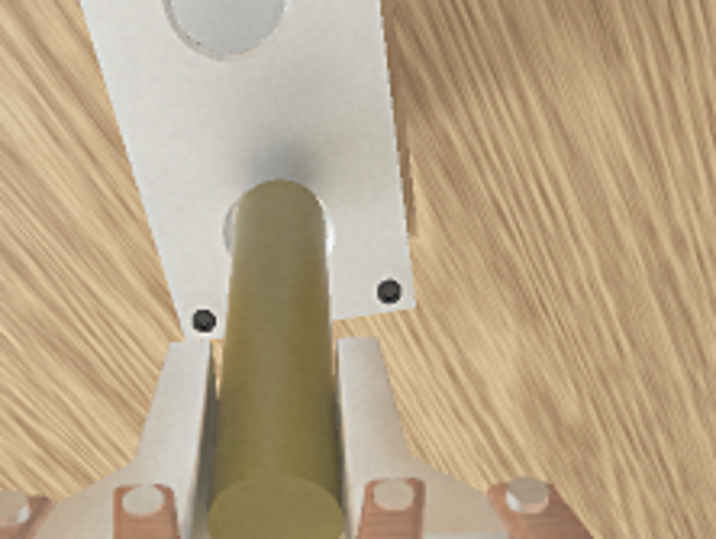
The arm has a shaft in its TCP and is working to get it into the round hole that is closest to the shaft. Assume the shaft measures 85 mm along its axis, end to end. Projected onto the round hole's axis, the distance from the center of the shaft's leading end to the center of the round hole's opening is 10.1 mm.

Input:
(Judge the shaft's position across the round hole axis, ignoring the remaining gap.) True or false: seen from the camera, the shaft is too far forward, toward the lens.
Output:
True

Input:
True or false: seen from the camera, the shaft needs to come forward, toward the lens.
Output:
False

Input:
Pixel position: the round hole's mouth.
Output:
(278, 234)

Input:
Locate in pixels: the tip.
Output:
(280, 222)

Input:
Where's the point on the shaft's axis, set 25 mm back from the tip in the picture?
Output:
(279, 287)

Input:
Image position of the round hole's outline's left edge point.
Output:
(228, 233)

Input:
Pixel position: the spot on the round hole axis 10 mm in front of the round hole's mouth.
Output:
(278, 257)

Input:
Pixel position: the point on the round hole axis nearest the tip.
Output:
(278, 258)

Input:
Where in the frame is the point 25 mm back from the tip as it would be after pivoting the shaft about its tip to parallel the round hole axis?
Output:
(279, 287)

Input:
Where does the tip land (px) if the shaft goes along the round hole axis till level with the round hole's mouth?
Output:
(280, 199)
